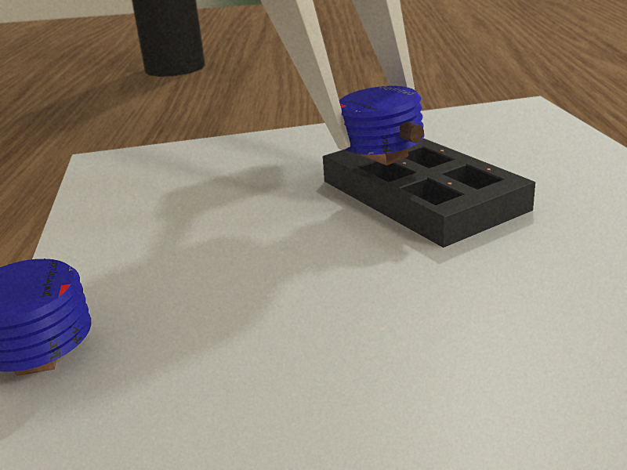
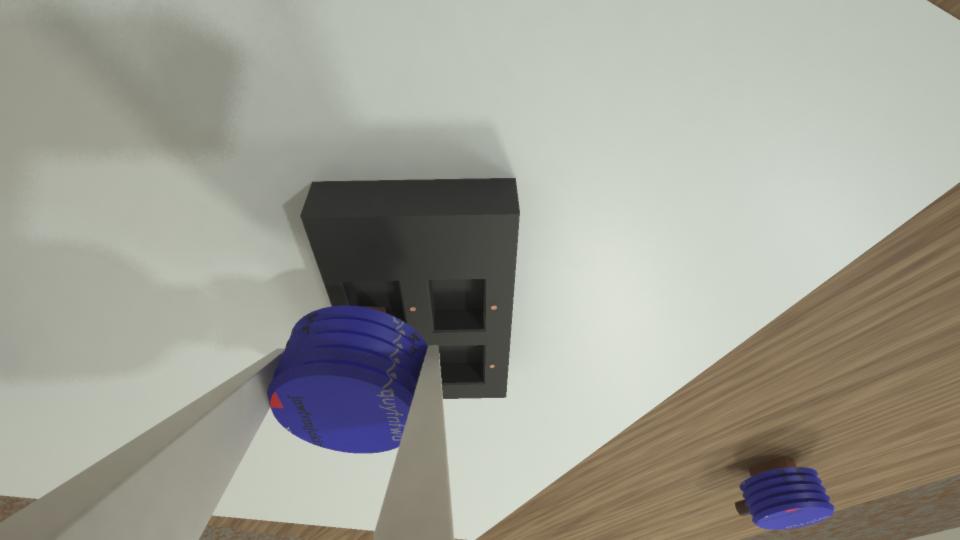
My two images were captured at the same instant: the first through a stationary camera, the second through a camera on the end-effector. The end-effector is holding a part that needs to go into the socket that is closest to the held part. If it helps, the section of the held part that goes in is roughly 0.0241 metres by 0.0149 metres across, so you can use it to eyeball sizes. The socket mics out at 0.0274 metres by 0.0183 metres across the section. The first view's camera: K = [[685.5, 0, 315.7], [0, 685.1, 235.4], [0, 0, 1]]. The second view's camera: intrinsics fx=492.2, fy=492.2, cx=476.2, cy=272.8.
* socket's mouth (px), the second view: (376, 309)
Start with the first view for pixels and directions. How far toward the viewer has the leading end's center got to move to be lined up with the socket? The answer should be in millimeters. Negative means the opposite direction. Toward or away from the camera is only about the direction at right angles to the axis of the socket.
-1.3
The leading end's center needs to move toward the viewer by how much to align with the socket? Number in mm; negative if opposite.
-1.3
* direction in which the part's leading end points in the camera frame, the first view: [0.16, 0.87, 0.46]
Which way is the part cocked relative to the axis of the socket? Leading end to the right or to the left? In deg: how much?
5.1° right
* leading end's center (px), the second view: (368, 329)
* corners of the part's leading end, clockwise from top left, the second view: (341, 305), (384, 307), (393, 351), (353, 349)
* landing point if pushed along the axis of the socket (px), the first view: (384, 170)
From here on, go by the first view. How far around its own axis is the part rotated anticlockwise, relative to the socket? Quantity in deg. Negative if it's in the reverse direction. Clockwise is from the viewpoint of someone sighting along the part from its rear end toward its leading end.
0.0
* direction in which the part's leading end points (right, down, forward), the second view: [0.05, -0.69, 0.72]
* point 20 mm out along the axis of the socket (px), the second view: (368, 358)
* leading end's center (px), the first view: (384, 156)
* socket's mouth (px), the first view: (386, 169)
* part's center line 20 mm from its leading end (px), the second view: (354, 379)
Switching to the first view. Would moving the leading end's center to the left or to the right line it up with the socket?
right
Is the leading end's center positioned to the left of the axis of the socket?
yes
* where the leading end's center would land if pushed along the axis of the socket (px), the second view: (371, 310)
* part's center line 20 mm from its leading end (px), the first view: (380, 121)
